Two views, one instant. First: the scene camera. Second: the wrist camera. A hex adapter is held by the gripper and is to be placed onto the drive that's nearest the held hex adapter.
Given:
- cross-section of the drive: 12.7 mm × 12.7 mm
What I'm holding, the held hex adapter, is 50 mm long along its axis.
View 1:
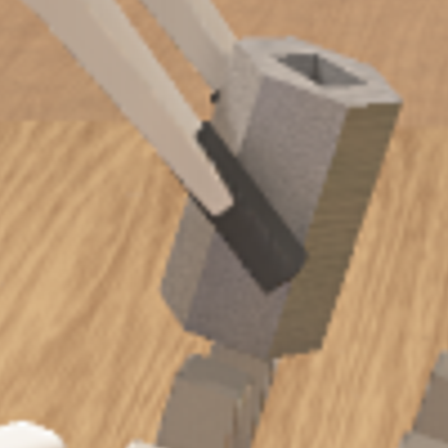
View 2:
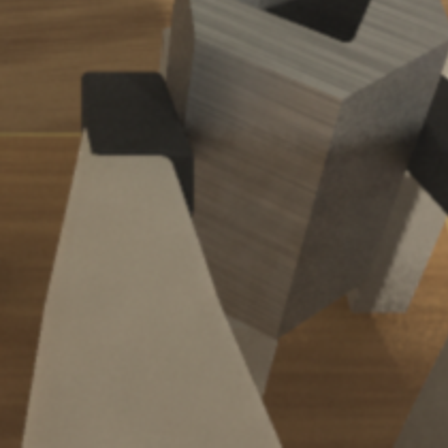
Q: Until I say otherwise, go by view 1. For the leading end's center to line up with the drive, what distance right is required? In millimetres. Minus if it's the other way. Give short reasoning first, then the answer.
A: Leading end at (239, 322), drive at (216, 371)
Gap along the axis ≈ 11.5 mm
Pushed straight on, it lands at (221, 378)
Its miss has a component of 6.9 px right
Scale that way ≈ 5.56 px/mm
Offset = 6.9 / 5.56 = 1.2 mm
=> -1.2
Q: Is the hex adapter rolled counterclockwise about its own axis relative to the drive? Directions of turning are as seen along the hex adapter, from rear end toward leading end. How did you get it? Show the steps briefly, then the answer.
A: Across its leading end, its midline runs from (185, 288) to (293, 356)
Matched to the drive, that would run from (168, 296) to (309, 347)
So it's rolled about 30° clockwise
=> No
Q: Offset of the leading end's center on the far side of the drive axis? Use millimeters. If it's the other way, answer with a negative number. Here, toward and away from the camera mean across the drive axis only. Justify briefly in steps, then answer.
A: View 1: leading end at (239, 322), drive at (216, 371)
View 2: leading end at (256, 228), drive at (233, 280)
Let g be the gap along the axis, d the offset away from view 1's camera, and s the offset to the right in view 1
s ≈ 1.2 mm
In view 1 it looks 9.8 mm out along the axis: 0.93 g + 0.38 d = 9.8
In view 2 it looks 1.5 mm across the axis (right is positive): -0.91 d - 0.41 s = 1.5
Solving: g = 11.4 mm, d = -2.2 mm
=> -2.2
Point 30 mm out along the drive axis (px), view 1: (263, 224)
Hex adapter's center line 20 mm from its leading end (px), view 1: (271, 222)
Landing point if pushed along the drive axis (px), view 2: (246, 270)
